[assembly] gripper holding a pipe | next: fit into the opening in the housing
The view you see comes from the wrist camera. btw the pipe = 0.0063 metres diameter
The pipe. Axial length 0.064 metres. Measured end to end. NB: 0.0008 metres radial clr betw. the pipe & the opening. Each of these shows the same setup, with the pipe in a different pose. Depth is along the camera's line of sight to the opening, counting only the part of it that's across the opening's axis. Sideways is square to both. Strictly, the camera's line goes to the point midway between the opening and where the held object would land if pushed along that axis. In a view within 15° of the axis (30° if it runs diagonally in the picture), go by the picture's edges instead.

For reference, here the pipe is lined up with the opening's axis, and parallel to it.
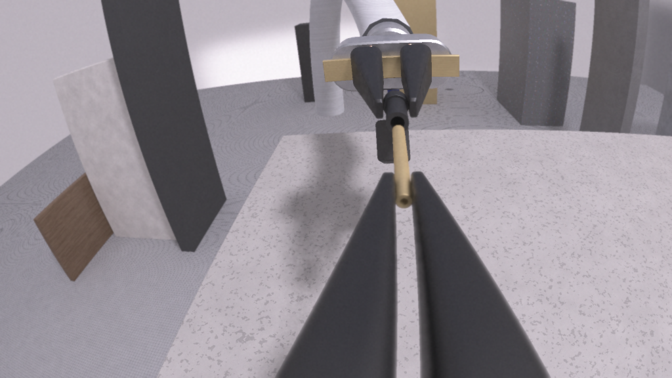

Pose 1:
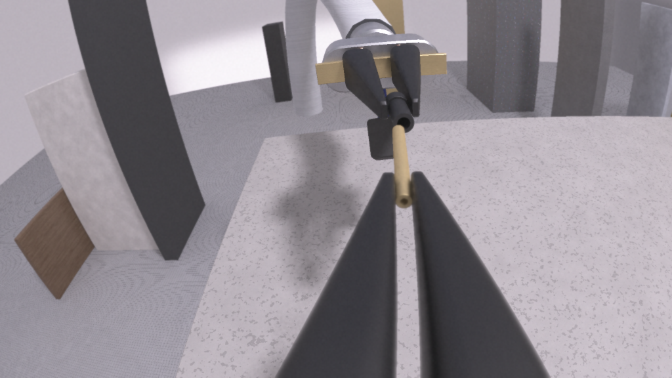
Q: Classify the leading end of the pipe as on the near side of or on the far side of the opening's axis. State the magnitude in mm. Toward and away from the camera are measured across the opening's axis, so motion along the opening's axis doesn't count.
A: Near side, 7.2 mm

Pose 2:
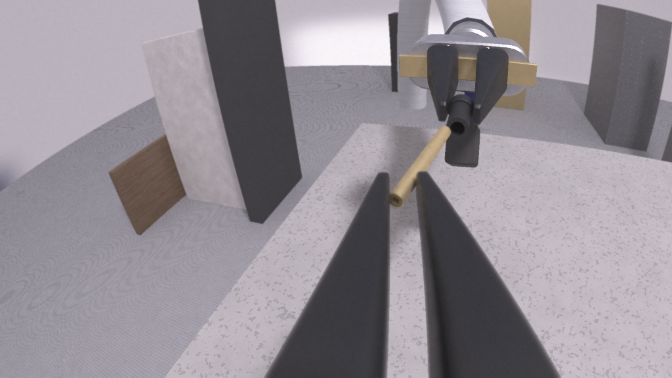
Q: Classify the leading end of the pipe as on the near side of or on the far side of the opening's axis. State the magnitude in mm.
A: Near side, 1.3 mm

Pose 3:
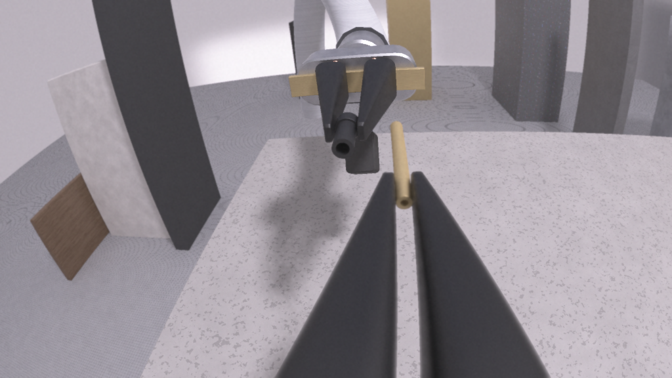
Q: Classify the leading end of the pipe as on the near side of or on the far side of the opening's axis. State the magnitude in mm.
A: Near side, 19.0 mm
